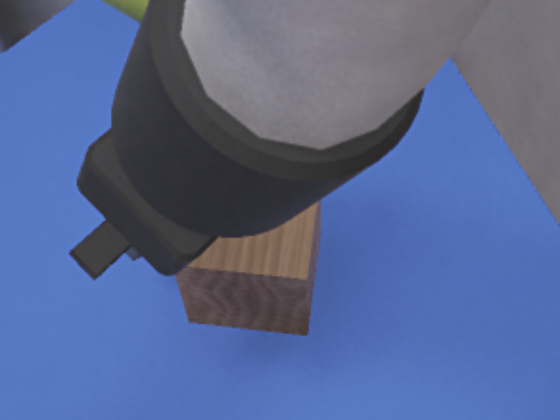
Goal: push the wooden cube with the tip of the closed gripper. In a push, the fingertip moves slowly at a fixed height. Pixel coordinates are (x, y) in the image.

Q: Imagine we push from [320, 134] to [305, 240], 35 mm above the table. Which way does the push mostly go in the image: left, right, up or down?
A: down

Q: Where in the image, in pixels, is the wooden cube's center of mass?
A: [253, 247]

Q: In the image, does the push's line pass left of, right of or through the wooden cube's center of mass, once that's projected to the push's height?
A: Right of it

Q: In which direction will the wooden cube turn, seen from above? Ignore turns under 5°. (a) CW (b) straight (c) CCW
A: a
